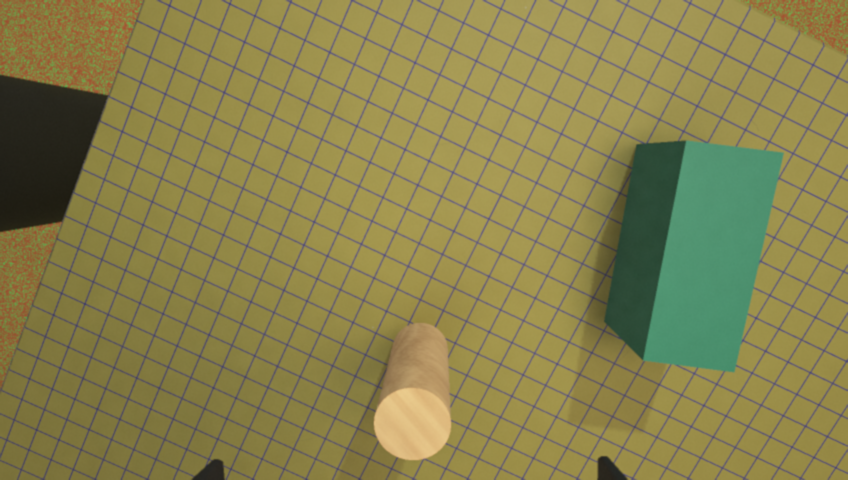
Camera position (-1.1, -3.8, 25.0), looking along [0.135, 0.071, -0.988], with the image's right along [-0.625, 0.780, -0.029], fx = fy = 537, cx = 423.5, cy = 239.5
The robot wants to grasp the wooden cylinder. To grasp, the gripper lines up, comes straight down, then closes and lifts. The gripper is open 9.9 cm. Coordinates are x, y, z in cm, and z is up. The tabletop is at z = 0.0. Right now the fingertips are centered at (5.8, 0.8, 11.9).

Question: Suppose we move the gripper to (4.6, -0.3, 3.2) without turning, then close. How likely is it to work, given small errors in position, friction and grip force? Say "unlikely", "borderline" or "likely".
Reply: unlikely

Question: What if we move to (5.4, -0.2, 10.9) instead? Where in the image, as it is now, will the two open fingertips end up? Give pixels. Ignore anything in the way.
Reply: (218, 424) and (571, 421)

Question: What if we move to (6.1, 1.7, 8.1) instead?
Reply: (283, 431) and (577, 429)

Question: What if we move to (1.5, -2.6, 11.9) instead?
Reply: (214, 276) and (610, 268)

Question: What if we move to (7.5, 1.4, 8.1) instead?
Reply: (255, 456) and (546, 453)

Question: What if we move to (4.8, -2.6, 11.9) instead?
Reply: (142, 370) and (524, 365)
